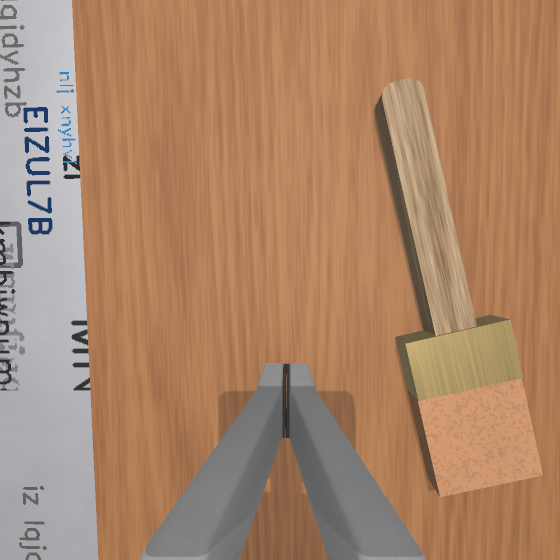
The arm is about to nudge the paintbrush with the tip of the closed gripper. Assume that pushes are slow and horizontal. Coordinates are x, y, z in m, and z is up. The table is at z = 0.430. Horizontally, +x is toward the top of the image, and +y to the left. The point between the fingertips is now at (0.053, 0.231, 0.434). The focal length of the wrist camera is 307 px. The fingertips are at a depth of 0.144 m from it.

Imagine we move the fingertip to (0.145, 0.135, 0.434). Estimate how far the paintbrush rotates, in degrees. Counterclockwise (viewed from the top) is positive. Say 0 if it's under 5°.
-31

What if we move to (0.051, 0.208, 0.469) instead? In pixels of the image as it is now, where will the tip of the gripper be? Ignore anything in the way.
(350, 430)
